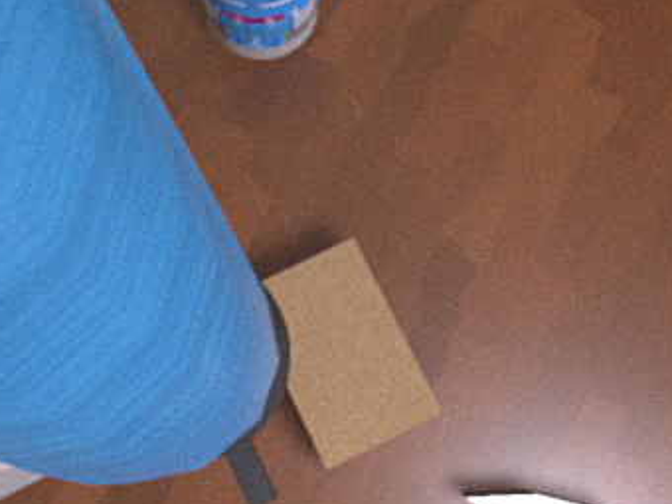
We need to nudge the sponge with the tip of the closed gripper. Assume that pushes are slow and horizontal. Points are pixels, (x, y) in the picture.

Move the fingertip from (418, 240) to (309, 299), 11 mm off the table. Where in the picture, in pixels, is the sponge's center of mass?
(338, 351)

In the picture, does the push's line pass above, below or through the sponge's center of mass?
Above it

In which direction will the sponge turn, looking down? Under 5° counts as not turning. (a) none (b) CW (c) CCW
c
